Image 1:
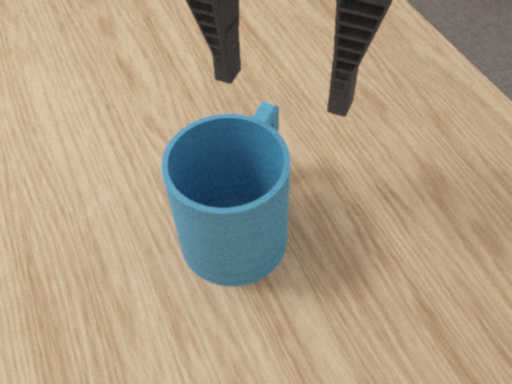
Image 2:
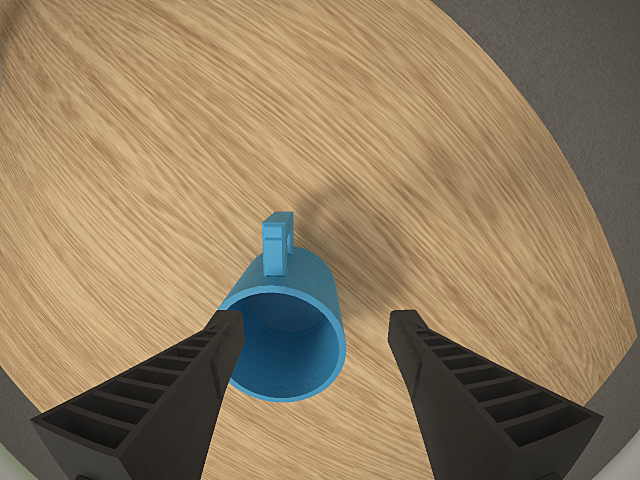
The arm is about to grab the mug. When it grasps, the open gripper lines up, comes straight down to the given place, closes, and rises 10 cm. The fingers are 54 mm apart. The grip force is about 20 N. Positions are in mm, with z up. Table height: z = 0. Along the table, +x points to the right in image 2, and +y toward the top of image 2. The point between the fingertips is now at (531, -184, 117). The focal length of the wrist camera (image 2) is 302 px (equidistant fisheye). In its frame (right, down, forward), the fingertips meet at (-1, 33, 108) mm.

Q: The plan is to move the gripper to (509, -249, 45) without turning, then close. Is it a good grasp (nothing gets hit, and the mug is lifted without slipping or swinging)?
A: No.

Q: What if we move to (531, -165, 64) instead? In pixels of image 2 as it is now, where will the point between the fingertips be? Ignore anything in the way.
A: (315, 247)

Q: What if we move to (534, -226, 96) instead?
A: (322, 383)

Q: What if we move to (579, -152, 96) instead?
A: (430, 232)

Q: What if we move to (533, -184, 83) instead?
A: (321, 295)

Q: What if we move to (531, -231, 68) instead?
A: (316, 359)

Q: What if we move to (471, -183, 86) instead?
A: (192, 293)

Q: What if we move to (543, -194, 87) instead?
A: (342, 318)

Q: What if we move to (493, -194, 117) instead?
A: (220, 349)
